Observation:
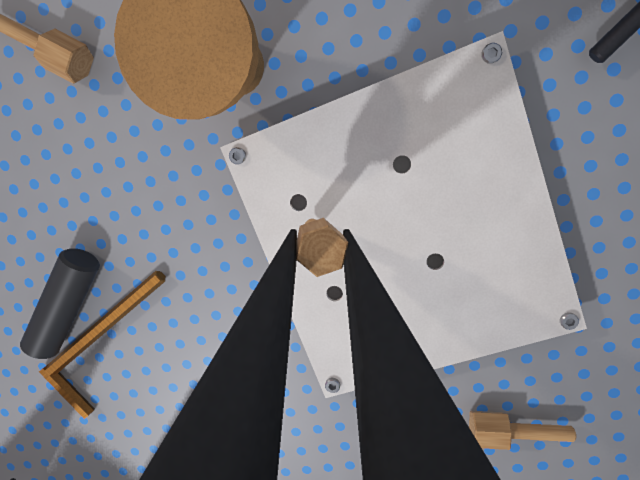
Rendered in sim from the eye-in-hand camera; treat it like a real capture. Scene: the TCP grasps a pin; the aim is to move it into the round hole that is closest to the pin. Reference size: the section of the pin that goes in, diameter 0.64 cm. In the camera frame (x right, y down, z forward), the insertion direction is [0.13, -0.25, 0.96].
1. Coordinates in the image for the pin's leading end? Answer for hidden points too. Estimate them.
(312, 226)
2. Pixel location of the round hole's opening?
(298, 202)
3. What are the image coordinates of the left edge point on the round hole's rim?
(289, 202)
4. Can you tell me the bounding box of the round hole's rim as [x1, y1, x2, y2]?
[289, 194, 307, 211]
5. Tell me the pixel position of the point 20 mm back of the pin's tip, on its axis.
(316, 236)
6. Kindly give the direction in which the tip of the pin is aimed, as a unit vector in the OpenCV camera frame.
[-0.09, -0.21, 0.97]
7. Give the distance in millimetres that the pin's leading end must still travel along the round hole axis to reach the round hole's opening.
Can't tell exactly when looking along the axis: roughly 0 to 18 mm. A side view would help.
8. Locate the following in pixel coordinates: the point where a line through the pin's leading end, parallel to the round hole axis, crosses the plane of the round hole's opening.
(313, 223)
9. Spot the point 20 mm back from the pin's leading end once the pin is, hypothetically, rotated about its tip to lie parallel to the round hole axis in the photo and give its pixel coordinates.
(303, 239)
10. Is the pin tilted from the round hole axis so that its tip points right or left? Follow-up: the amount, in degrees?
12.7° left
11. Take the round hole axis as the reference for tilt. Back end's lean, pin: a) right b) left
a
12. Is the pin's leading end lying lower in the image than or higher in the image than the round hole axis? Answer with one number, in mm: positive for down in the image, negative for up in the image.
8.3
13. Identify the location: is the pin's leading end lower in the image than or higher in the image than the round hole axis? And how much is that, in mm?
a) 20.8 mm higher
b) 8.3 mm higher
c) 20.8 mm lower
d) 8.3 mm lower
d
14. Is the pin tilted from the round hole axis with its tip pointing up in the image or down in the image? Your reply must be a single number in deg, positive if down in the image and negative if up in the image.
2.4
